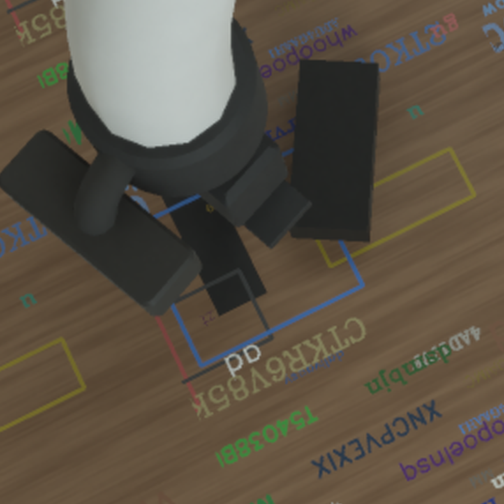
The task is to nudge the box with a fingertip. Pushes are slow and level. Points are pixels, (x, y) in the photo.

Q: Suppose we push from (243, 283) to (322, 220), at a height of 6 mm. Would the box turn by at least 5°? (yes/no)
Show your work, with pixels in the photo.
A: In the photo, it goes mostly right.
The center of mass is at (335, 150).
The push's line passes below the center of mass.
Pushing right, below the center of mass, turns it counterclockwise.
Answer: yes
